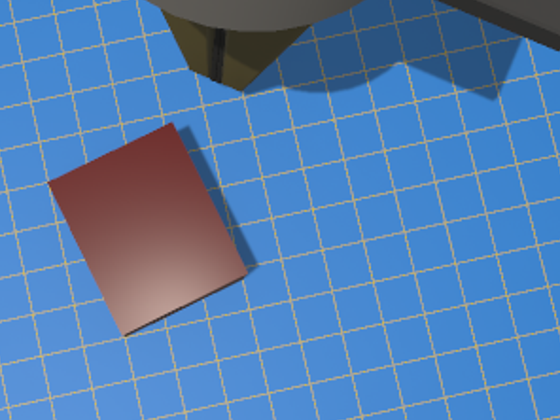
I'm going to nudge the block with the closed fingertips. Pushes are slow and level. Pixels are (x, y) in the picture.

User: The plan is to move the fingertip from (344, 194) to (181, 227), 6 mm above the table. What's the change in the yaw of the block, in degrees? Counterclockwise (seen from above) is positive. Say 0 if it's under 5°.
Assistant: 0
